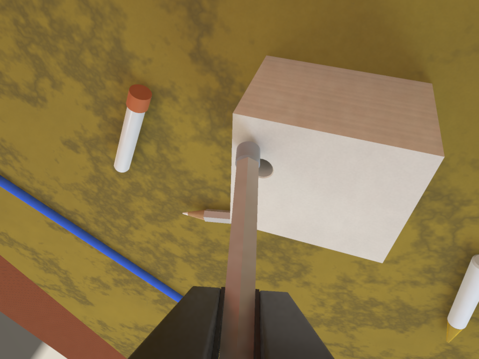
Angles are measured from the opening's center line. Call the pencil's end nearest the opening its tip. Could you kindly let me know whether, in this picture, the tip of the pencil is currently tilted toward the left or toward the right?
The tip is tilted toward the left.
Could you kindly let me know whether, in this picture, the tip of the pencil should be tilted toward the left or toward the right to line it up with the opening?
The tip should be tilted toward the right.
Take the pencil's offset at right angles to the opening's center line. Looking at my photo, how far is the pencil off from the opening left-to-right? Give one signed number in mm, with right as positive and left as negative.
-7 mm
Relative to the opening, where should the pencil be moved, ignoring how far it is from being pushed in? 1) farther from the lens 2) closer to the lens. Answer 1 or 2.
1
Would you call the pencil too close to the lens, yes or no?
Yes
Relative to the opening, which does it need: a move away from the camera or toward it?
away
